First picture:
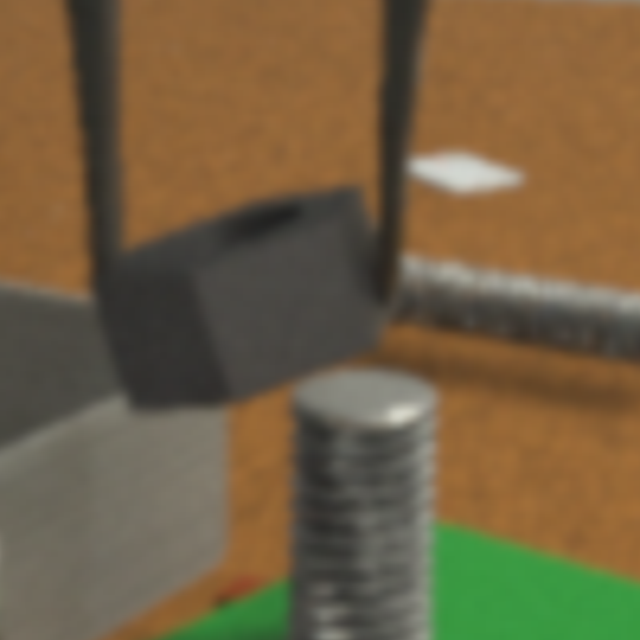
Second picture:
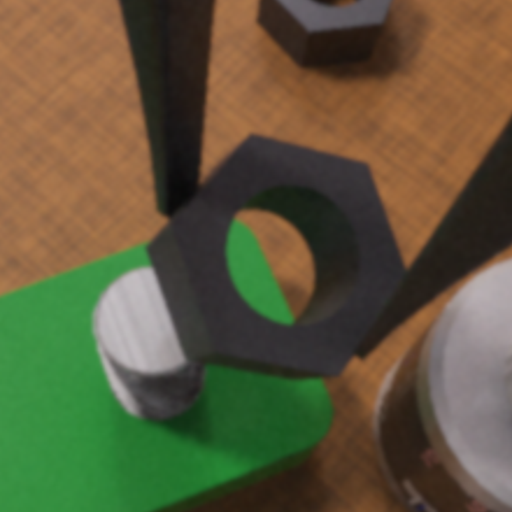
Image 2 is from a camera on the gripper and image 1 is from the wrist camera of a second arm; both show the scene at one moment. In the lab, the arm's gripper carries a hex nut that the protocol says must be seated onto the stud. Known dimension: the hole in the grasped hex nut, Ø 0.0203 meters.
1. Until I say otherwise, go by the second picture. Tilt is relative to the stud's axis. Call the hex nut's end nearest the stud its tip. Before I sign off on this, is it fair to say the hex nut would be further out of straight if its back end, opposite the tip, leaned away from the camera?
No
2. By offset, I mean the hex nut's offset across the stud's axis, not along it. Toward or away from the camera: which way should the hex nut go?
Toward the camera
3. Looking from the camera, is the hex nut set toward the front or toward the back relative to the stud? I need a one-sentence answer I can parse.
It is set toward the back.
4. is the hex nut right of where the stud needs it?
yes
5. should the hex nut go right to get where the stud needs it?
no
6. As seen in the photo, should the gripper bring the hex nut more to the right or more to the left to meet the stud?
It should bring it more to the left.
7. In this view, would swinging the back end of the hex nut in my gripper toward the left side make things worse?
No
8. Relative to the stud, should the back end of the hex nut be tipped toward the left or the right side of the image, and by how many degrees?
Toward the left side, 15 degrees
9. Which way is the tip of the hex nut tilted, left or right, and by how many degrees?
Left, 15 degrees
